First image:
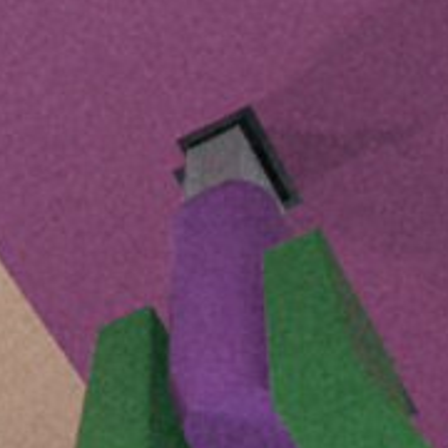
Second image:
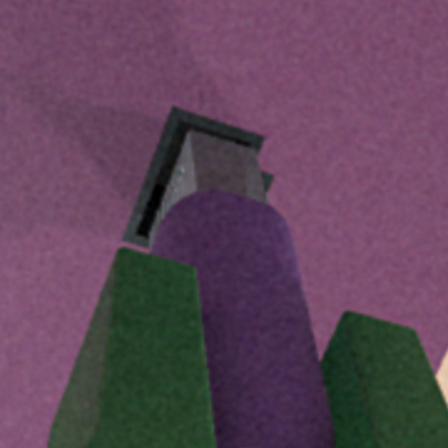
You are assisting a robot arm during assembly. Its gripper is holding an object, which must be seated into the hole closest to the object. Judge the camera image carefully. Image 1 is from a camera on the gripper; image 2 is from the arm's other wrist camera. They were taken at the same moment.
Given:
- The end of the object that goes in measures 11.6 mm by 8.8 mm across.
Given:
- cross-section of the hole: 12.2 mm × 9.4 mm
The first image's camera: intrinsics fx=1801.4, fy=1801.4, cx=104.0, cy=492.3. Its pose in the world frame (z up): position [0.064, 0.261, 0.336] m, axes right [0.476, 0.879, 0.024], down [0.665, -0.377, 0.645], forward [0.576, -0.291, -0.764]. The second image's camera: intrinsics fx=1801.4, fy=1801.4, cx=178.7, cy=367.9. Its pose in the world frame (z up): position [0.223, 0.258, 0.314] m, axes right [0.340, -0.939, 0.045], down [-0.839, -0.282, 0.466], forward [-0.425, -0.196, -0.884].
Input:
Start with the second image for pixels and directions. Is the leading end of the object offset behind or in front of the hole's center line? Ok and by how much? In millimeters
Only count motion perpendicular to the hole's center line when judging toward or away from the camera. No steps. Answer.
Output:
Behind, 0.1 mm

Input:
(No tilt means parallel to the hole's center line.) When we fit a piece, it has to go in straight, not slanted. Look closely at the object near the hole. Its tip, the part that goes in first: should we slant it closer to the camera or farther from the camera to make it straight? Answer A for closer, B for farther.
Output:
B

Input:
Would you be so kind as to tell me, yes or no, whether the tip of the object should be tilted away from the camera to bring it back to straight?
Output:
Yes
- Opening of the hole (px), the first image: [240, 171]
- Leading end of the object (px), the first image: [235, 179]
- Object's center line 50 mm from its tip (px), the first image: [246, 434]
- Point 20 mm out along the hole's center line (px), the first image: [255, 268]
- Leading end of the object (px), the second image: [201, 192]
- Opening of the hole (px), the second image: [192, 189]
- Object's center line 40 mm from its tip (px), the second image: [233, 431]
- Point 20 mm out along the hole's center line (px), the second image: [204, 278]
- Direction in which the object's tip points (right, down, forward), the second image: [-0.05, -0.53, 0.84]
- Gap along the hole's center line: 0.6 mm
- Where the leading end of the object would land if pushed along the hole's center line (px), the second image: [201, 189]
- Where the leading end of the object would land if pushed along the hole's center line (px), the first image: [235, 176]
